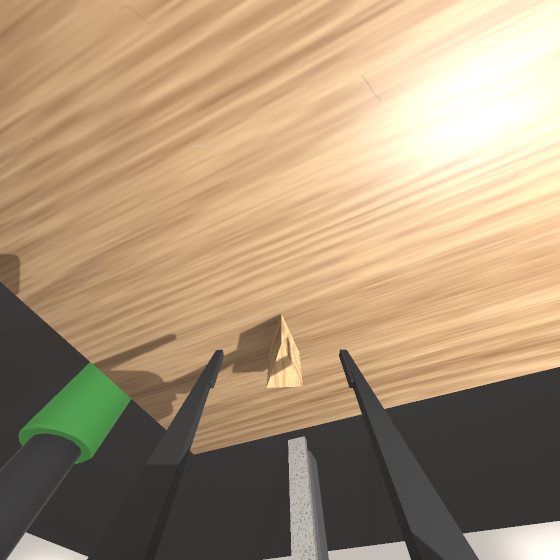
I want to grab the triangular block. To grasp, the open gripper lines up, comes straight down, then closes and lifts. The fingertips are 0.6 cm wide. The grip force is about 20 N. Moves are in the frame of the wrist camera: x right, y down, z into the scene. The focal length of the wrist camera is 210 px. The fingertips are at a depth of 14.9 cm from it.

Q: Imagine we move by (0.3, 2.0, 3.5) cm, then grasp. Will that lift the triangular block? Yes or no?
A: Yes

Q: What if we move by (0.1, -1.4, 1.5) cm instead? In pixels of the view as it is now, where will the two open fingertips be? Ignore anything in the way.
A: (230, 328) and (335, 327)

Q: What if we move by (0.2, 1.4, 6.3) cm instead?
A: (242, 345) and (323, 345)
